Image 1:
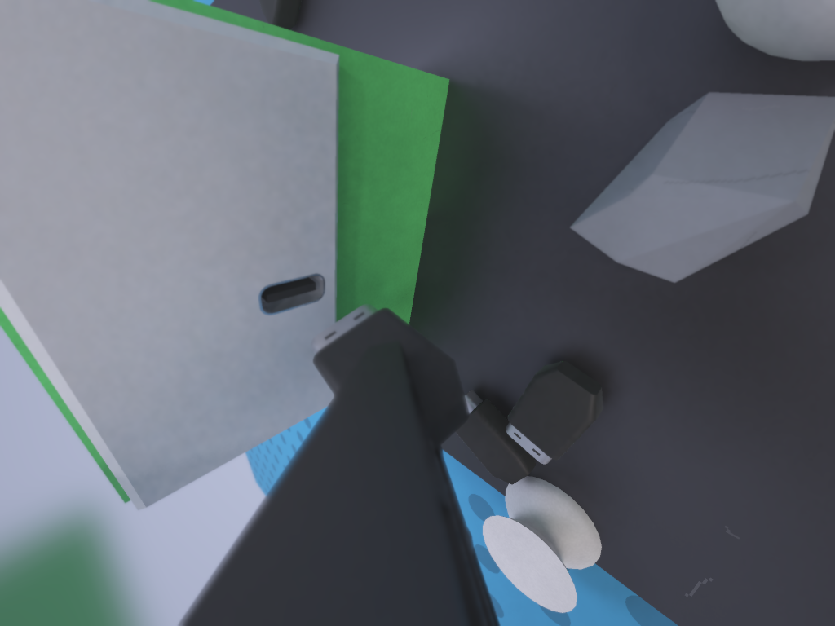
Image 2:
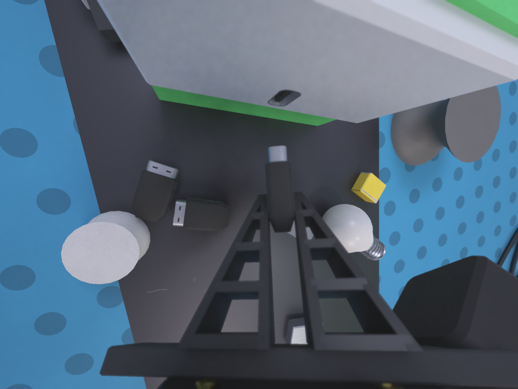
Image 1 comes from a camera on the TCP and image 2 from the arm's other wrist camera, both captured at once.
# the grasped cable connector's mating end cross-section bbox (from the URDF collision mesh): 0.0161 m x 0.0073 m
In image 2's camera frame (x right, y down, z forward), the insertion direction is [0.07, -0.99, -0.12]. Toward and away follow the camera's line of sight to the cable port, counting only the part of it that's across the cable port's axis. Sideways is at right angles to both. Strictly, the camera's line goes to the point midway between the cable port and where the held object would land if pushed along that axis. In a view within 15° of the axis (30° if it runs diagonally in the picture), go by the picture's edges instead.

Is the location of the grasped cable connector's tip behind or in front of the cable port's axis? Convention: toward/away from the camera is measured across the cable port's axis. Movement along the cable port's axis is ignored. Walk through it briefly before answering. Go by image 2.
Image 2: tip at (276, 150), cable port at (283, 98)
Image 1: tip at (345, 331), cable port at (294, 293)
Let g be the gap along the axis, d the offset away from image 2's camera, and s the offset to the right in image 2
s ≈ -0.7 mm
In image 2 it looks 19.2 mm out along the axis: 0.94 g + 0.34 d = 19.2
In image 1 it looks -1.3 mm across the axis (down is positive): -0.97 d - 0.24 s = -1.3
Solving: g = 19.9 mm, d = 1.5 mm
Answer: Behind
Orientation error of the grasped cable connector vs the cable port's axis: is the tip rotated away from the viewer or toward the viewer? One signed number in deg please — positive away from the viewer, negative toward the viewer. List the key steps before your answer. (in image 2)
If it were straight, the grasped cable connector would be seen about 84° from end-on
It's seen about 77° from end-on
Its back end leans 84 - 77 = 7° toward the viewer, so its tip points away from the viewer
Answer: 7
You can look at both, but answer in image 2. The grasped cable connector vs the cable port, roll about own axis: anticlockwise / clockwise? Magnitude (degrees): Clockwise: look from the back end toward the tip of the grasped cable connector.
23° anticlockwise
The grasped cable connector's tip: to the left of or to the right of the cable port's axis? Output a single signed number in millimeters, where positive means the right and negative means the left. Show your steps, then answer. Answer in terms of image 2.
Tip at (276, 150), cable port at (283, 98)
Gap along the axis ≈ 19.8 mm
Pushed straight in, it lands at (281, 100)
Its miss has a component of 1.9 px to the left
Scale that way ≈ 2.53 px/mm
Offset = 1.9 / 2.53 = 0.8 mm
Answer: -0.8
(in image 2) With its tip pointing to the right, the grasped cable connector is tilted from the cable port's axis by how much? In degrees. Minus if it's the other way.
-9
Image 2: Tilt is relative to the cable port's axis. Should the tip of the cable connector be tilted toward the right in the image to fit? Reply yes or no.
yes
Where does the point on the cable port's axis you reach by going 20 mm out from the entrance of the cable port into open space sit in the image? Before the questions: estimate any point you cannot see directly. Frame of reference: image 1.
(339, 333)
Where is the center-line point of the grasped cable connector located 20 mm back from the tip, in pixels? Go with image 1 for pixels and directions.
(394, 383)
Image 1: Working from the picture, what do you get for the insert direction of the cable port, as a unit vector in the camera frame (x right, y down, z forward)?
[-0.70, -0.47, 0.53]
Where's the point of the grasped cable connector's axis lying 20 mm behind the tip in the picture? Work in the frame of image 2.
(280, 198)
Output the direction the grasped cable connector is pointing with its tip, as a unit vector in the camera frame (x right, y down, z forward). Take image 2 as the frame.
[-0.07, -1.00, 0.01]
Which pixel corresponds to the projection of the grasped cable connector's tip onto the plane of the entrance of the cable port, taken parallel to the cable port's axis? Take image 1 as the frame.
(300, 292)
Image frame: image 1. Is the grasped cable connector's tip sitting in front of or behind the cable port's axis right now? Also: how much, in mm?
1.1 mm behind
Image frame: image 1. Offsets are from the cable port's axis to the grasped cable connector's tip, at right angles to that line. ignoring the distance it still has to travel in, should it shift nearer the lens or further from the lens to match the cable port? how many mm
nearer the lens, 1.1 mm
